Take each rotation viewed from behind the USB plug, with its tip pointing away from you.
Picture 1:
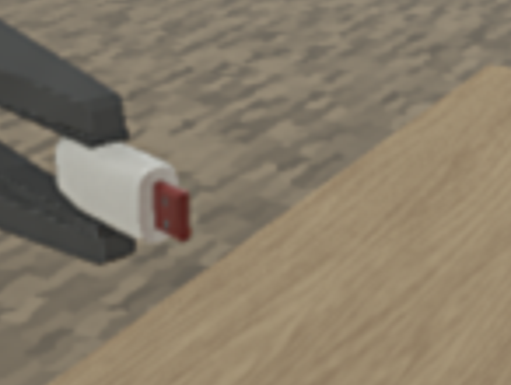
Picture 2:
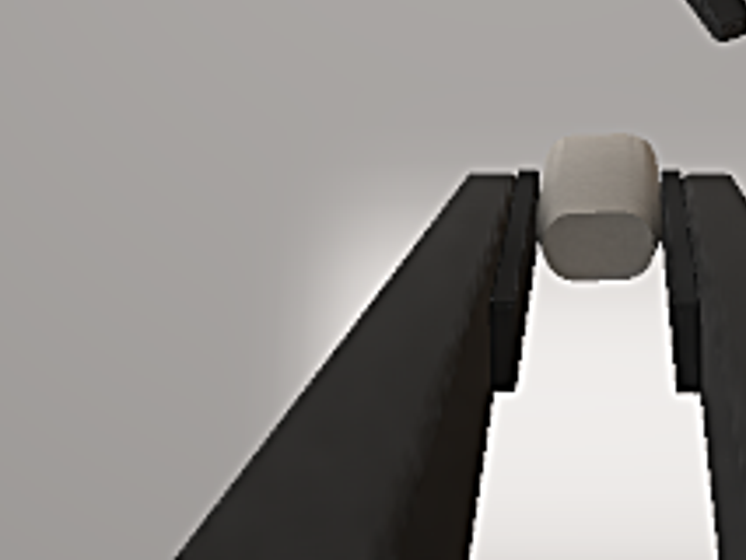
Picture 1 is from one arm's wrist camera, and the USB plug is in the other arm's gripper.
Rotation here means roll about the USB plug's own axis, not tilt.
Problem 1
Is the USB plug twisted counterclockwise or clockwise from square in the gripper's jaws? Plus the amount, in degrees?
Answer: counterclockwise, 2°
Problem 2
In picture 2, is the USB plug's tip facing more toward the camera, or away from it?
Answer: away
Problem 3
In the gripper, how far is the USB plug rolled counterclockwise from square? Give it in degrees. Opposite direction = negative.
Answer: 2
